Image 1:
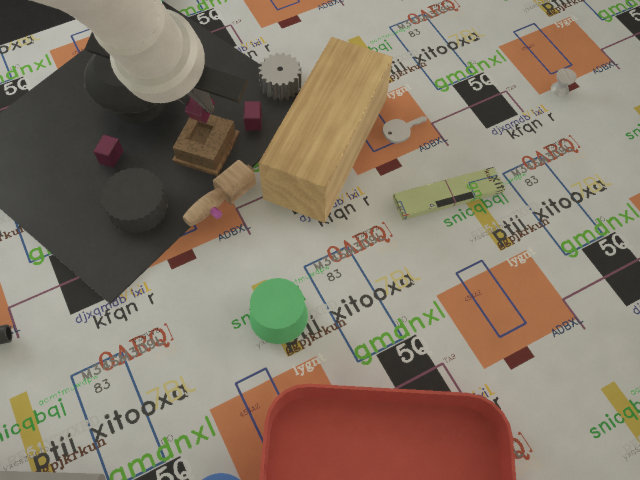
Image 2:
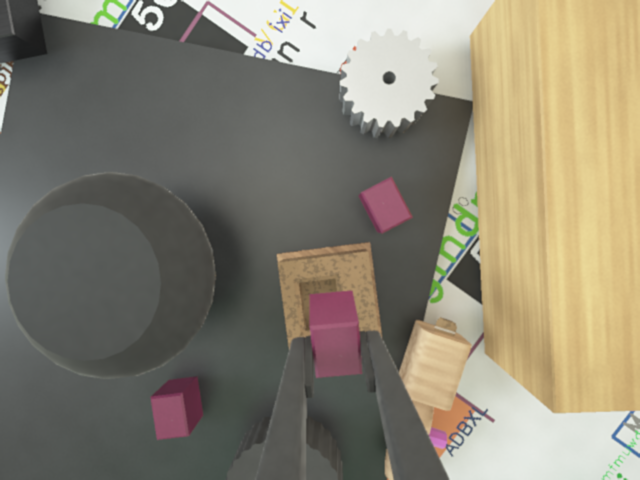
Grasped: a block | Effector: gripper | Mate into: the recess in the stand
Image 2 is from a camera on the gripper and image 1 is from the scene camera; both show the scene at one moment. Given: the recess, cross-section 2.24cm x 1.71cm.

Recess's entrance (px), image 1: [200, 131]
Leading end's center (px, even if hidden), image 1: [203, 110]
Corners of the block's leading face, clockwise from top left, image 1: [200, 99], [213, 103], [206, 122], [192, 118]
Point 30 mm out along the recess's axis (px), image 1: [195, 111]
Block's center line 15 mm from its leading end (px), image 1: [198, 105]
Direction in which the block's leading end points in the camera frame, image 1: [0.09, 0.14, 0.99]
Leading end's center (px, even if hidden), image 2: [333, 315]
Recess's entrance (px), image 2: [320, 305]
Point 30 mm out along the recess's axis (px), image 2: [316, 322]
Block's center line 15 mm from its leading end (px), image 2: [335, 340]
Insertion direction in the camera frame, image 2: [0.05, -0.03, 1.00]
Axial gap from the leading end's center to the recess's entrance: 30.6 mm
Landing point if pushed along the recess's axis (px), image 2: [333, 298]
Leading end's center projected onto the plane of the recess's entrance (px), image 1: [207, 131]

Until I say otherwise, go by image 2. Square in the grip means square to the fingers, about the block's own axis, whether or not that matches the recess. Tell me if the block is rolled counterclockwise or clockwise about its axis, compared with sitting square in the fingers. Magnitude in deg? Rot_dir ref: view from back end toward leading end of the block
0°

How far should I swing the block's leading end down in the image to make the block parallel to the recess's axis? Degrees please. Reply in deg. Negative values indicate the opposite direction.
20

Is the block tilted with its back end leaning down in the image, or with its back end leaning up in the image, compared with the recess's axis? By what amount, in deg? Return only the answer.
20° down

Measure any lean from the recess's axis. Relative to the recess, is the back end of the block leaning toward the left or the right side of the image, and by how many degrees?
Toward the right side, 3 degrees

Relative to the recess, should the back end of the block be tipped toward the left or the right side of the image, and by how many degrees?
Toward the left side, 3 degrees

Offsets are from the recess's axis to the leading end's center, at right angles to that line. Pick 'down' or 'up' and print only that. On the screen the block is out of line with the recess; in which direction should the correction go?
down

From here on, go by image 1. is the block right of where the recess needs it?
yes

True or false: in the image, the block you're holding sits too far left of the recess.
False

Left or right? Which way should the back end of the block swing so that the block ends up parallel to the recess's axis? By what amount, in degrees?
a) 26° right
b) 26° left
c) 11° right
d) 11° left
c

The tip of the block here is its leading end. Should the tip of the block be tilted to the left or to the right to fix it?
The tip should be tilted to the left.
